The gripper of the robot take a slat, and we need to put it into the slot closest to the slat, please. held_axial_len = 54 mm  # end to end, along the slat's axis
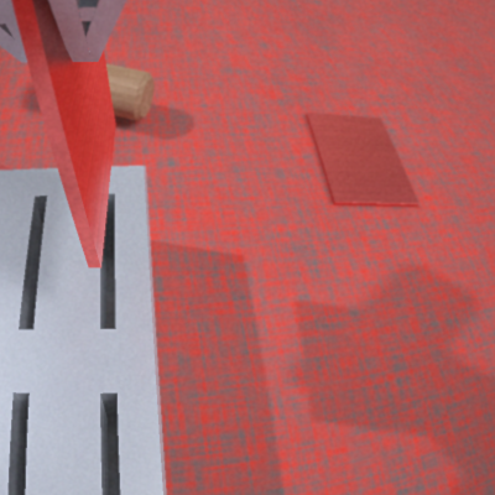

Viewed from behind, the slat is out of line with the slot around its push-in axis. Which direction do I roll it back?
Counterclockwise

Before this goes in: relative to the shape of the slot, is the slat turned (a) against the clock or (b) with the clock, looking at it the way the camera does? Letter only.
b

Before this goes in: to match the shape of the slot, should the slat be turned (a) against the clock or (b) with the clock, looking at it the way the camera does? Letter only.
a

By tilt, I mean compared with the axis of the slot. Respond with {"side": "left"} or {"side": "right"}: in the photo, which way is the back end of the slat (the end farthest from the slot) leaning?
{"side": "left"}

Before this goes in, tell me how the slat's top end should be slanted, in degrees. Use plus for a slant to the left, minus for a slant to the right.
-4.8°
